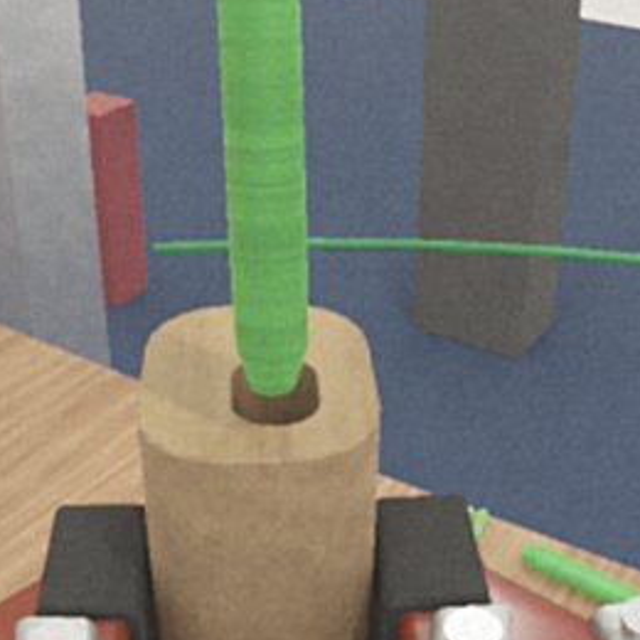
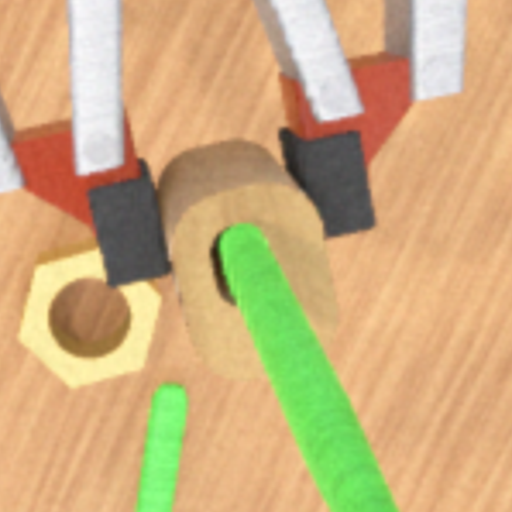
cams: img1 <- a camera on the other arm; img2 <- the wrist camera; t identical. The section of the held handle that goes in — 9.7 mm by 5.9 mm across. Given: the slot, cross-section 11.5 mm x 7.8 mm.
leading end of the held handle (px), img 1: (272,379)
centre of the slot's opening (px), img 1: (274,389)
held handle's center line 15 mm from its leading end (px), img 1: (265,204)
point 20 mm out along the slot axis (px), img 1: (271,171)
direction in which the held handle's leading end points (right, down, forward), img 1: [0.04, 0.93, 0.38]
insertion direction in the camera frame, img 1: [0.02, 0.88, 0.47]
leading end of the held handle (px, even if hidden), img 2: (241,248)
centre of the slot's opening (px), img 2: (241,266)
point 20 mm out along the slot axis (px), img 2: (260,304)
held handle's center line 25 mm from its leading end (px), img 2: (273,317)
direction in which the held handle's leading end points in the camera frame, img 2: [-0.31, -0.38, 0.87]
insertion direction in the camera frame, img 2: [-0.28, -0.28, 0.92]
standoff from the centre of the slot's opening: 2.9 mm
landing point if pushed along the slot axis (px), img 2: (238,243)
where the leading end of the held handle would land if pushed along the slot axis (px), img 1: (273,409)
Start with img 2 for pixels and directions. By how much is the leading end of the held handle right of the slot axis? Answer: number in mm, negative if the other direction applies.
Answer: -0.3
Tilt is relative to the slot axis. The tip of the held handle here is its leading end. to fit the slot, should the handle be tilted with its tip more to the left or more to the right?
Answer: right
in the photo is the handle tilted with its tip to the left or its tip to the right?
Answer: left
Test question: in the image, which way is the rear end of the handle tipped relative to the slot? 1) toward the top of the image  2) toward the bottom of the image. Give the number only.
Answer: 2
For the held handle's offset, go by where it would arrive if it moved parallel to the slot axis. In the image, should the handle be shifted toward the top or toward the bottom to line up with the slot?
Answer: Toward the bottom
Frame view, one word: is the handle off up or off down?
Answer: up
